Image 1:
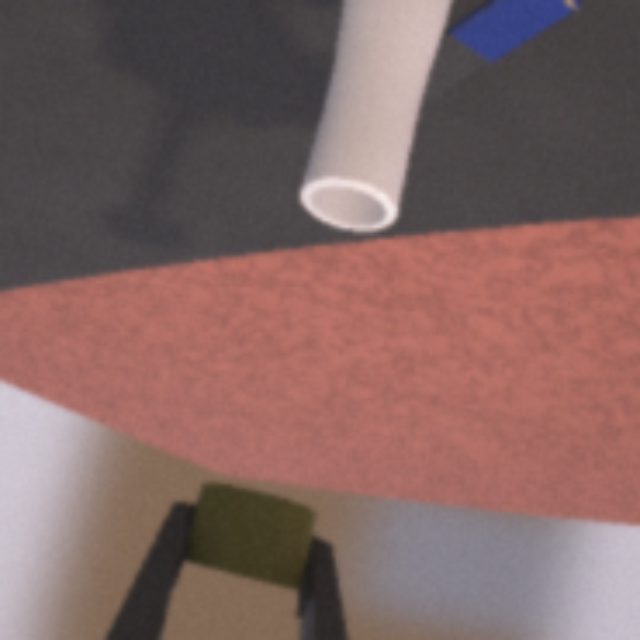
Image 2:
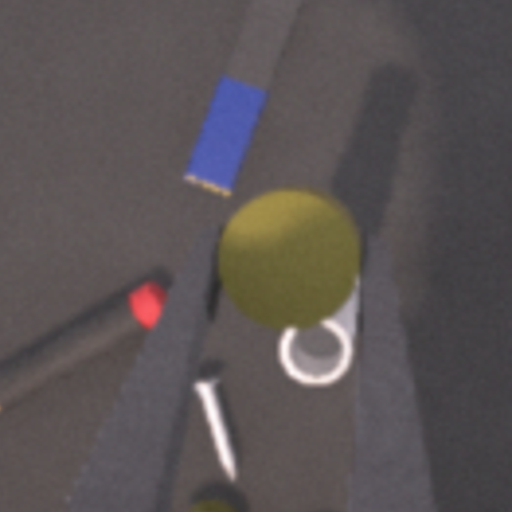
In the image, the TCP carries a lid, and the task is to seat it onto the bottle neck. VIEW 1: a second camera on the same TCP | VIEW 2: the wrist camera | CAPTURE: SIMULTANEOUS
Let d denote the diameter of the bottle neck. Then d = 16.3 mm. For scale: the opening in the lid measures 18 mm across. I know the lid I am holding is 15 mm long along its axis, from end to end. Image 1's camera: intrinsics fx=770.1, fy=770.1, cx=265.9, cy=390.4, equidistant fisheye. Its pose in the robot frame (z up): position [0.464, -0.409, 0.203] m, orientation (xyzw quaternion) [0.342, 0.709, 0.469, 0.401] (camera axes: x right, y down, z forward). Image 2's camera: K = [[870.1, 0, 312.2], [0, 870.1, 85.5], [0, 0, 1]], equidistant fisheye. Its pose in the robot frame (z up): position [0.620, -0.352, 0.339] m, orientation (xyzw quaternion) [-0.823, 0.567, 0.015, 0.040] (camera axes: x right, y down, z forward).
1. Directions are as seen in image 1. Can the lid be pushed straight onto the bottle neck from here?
Not yet. Shift the lid 2.4 mm right and 30.7 mm to the near side. Then guide it straight on.
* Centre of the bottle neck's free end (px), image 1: [347, 206]
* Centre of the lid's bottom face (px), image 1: [259, 498]
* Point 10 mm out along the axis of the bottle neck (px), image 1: [334, 259]
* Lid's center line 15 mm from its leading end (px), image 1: [239, 575]
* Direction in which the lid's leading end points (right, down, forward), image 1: [0.25, -0.94, 0.24]
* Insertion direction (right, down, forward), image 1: [0.25, -0.94, 0.24]
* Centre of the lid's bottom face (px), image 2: [297, 249]
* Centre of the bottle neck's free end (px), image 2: [315, 351]
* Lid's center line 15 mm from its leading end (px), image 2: [288, 261]
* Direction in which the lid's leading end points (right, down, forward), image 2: [0.07, 0.05, 1.00]
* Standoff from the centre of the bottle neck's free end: 47.0 mm
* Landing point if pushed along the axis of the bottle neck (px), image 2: [315, 220]
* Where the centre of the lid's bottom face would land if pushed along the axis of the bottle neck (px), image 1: [317, 273]
